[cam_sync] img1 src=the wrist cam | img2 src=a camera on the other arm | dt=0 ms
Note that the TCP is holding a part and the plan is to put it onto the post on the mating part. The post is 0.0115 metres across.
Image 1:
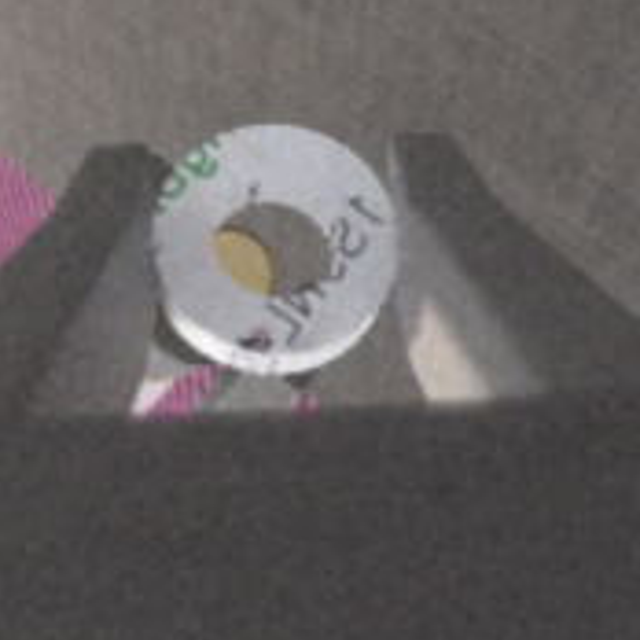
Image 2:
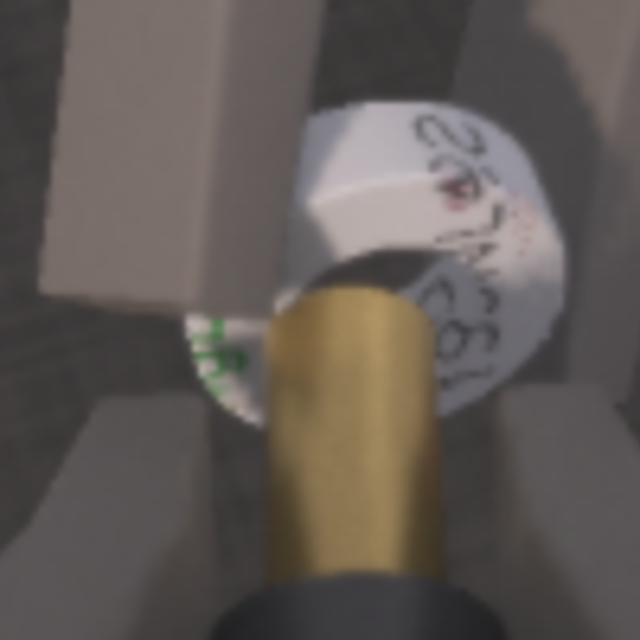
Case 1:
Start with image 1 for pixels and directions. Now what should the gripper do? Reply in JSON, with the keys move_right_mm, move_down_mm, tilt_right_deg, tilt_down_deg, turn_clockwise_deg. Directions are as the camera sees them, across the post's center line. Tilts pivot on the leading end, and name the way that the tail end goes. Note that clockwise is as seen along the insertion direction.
{"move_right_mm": -4.1, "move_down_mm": 1.4, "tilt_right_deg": 5, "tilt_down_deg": 13, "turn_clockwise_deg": 0}

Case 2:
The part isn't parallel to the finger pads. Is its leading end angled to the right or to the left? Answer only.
Left

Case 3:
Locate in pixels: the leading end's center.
[270, 259]

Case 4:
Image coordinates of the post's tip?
[229, 274]

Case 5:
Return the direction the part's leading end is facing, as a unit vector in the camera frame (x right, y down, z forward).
[-0.11, 0.49, 0.87]

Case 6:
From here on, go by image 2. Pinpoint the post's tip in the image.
[349, 326]

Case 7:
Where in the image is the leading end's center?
[383, 316]

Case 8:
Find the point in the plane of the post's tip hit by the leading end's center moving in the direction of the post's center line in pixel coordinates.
[384, 355]

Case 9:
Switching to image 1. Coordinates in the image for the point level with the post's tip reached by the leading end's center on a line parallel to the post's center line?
[265, 263]
